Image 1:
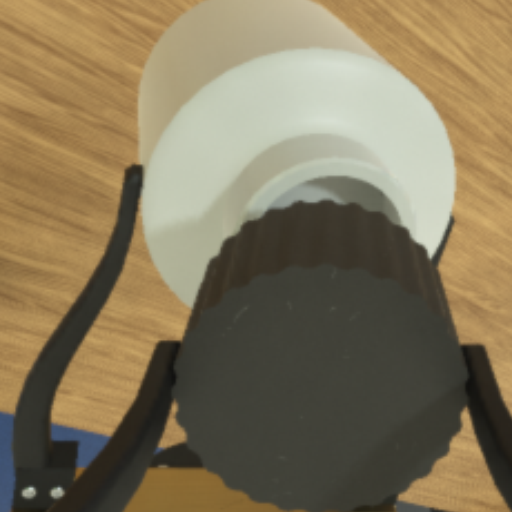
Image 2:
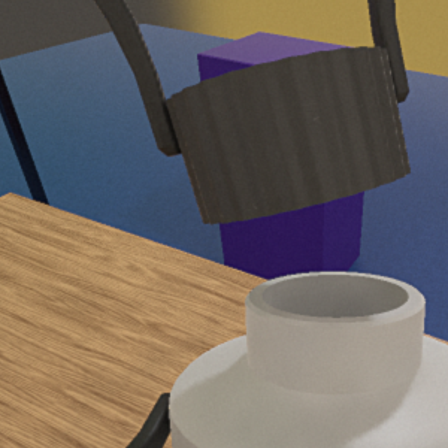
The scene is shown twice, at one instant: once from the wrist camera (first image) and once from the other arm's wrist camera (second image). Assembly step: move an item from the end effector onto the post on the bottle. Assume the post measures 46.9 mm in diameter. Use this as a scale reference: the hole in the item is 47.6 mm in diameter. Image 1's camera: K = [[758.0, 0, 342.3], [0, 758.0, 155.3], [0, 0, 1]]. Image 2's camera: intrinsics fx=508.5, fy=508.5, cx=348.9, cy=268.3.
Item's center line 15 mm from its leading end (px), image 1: (321, 355)
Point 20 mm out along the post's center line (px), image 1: (349, 292)
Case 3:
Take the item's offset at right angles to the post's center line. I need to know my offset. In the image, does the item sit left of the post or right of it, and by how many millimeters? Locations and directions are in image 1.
Left of it, 7.1 mm
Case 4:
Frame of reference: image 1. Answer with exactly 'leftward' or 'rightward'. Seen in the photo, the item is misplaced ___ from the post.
leftward
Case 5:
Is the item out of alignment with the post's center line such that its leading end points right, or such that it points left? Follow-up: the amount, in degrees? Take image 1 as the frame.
Right, 12 degrees
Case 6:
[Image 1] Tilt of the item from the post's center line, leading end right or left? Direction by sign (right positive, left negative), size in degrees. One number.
+12
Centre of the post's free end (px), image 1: (327, 248)
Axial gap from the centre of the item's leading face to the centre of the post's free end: 25.8 mm
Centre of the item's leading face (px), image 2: (307, 195)
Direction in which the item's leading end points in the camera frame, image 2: [0.23, 0.94, 0.24]
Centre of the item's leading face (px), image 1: (322, 313)
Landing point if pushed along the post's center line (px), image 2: (308, 295)
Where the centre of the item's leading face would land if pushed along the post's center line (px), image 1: (297, 253)
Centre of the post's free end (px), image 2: (335, 293)
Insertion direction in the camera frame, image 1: [-0.25, -0.37, 0.89]
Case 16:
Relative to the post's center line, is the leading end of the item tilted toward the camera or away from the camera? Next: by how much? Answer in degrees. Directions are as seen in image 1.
Away, 8 degrees
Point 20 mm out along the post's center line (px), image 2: (336, 217)
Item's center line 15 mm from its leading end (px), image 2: (292, 133)
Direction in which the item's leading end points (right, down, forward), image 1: [-0.02, -0.33, 0.94]
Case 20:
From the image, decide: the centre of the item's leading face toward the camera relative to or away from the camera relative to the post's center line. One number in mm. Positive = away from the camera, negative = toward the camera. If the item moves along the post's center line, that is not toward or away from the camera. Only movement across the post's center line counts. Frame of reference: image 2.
-1.9
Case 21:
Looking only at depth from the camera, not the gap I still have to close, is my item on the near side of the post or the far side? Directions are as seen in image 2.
It's on the near side.
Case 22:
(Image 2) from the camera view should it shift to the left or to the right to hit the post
to the right
